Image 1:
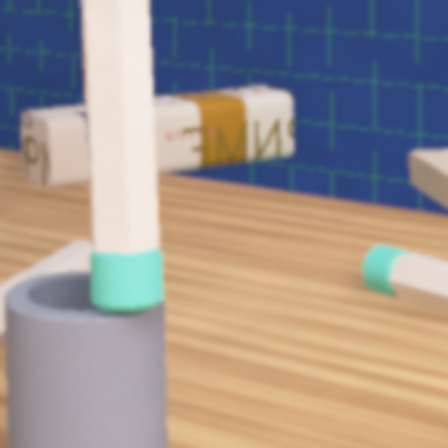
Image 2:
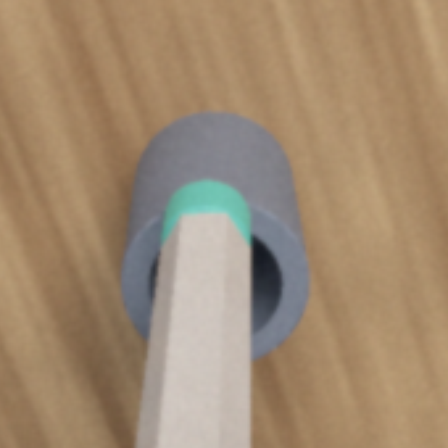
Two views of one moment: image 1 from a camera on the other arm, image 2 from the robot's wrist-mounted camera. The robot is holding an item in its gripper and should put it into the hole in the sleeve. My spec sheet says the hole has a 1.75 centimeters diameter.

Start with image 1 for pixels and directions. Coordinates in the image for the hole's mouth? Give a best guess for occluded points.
[84, 293]
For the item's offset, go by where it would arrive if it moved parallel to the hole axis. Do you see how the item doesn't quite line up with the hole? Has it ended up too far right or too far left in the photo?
It's ended up too far right.
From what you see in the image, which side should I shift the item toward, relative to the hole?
The left
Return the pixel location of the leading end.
[127, 304]
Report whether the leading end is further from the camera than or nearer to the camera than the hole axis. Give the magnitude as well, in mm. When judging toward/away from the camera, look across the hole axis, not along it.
Nearer, 7.8 mm
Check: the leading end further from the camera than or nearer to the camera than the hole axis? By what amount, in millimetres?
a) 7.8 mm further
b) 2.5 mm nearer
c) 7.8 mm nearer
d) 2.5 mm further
c
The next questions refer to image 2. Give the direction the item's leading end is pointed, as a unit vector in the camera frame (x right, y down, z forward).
[0.04, -0.47, 0.88]
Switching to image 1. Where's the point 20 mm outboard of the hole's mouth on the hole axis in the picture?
[81, 164]
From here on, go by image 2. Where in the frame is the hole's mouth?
[215, 286]
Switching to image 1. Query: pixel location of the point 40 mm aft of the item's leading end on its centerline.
[115, 35]
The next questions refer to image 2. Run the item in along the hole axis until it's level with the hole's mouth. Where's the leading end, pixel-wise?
[207, 214]
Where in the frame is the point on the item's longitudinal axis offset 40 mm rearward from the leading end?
[195, 399]
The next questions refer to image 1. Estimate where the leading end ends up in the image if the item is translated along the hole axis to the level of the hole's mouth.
[127, 308]
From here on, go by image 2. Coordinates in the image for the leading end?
[207, 215]
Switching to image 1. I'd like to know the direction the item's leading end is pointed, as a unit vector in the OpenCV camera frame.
[0.04, 1.00, -0.05]
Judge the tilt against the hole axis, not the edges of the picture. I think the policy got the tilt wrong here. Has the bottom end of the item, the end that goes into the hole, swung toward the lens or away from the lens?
toward
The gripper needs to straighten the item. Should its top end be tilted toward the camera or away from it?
toward
